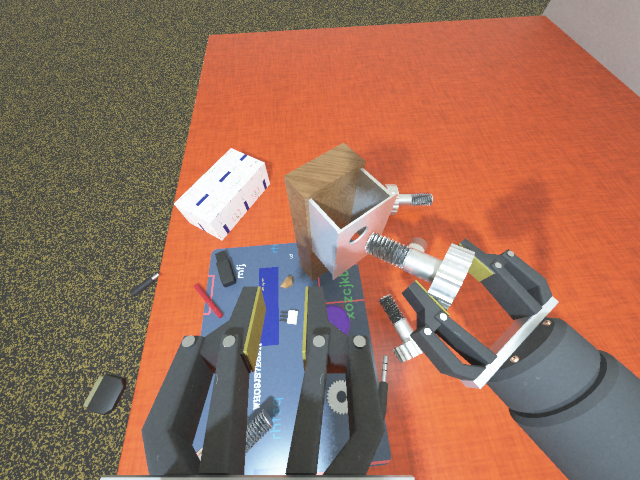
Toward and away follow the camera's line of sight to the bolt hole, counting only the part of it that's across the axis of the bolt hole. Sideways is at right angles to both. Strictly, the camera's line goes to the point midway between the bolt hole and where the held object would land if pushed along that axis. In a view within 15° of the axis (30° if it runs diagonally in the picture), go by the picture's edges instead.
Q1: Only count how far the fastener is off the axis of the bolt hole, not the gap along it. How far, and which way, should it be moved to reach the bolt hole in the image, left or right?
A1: 2.9 mm left

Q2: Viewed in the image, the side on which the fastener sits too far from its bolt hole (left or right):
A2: Right

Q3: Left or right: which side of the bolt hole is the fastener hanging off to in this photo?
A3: right

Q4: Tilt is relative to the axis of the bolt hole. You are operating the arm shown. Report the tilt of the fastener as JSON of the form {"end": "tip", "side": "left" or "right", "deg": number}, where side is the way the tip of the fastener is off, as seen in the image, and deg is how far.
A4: {"end": "tip", "side": "left", "deg": 21}
